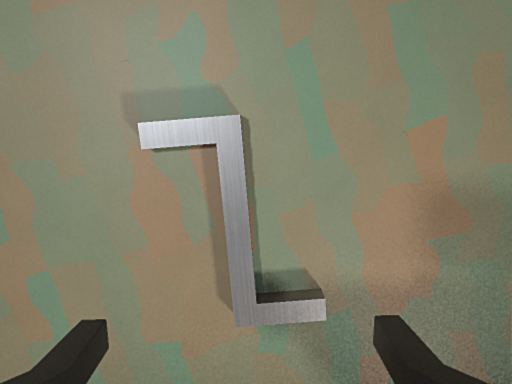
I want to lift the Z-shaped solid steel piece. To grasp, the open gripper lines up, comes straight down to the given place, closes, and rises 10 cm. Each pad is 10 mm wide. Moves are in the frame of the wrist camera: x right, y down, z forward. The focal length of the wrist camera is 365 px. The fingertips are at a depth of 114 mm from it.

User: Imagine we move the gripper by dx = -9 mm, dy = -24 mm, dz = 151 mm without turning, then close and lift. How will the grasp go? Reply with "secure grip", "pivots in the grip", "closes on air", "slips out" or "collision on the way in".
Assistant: secure grip

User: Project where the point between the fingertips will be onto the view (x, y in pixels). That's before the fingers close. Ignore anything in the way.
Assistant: (237, 219)

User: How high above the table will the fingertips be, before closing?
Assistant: 10 mm

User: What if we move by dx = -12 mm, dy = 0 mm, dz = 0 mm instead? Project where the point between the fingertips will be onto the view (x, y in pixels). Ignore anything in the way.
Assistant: (203, 332)

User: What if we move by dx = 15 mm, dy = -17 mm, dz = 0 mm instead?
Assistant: (288, 277)

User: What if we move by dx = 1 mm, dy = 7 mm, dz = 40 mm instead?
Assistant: (246, 311)

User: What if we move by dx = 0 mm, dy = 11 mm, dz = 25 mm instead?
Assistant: (243, 335)
